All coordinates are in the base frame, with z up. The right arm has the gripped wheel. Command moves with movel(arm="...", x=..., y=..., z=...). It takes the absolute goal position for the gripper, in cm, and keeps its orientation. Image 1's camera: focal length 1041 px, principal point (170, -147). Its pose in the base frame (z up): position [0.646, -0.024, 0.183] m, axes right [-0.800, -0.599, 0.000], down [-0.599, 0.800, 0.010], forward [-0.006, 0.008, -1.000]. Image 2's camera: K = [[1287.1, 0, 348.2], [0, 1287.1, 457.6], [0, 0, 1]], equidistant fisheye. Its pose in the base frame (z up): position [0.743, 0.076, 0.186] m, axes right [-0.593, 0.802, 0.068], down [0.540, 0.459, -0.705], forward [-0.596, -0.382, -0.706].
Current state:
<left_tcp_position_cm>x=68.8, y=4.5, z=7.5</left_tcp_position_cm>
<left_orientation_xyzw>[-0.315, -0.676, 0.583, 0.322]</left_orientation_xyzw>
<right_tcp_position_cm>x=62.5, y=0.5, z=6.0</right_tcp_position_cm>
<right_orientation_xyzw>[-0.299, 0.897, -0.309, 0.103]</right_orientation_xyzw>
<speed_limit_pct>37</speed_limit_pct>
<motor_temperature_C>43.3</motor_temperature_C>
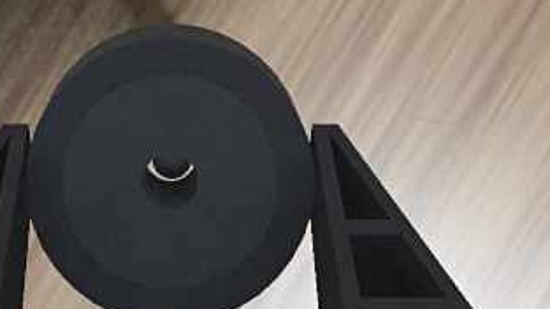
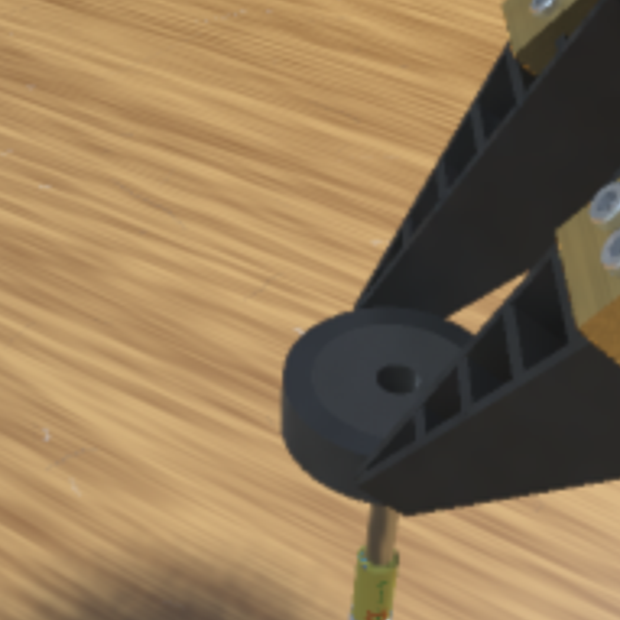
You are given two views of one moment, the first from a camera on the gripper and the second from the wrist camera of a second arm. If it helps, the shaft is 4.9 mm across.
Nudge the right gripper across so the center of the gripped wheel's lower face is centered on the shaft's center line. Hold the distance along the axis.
movel(arm="right", x=62.4, y=0.5, z=6.0)
